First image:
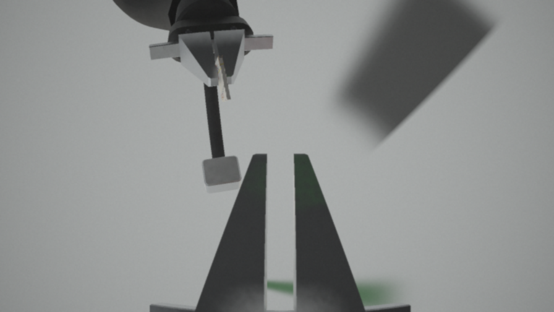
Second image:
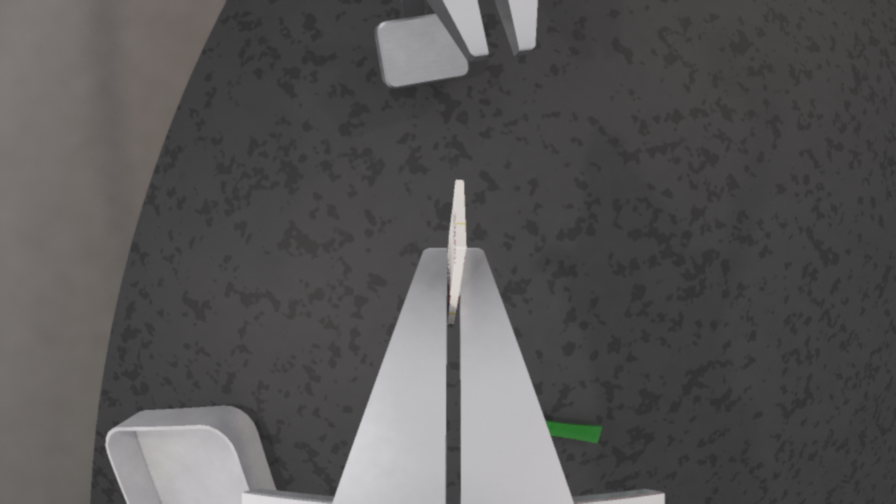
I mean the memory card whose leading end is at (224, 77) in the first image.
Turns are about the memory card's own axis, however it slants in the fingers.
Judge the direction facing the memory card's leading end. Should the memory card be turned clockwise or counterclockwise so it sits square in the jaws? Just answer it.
clockwise
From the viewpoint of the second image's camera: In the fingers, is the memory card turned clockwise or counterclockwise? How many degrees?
clockwise, 6.1 deg
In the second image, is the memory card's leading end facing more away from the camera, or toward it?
away
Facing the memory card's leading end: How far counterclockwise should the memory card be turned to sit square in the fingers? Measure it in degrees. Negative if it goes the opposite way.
-6.1
